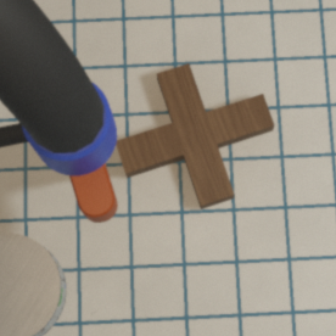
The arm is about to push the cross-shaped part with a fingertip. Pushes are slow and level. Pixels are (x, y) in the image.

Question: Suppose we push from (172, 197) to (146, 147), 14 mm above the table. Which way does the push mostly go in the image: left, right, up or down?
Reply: up

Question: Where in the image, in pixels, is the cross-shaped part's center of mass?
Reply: (195, 135)

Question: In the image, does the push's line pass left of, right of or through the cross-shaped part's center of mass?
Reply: Left of it

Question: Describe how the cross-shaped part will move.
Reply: It slides, and turns clockwise by about 20° (seen from above).
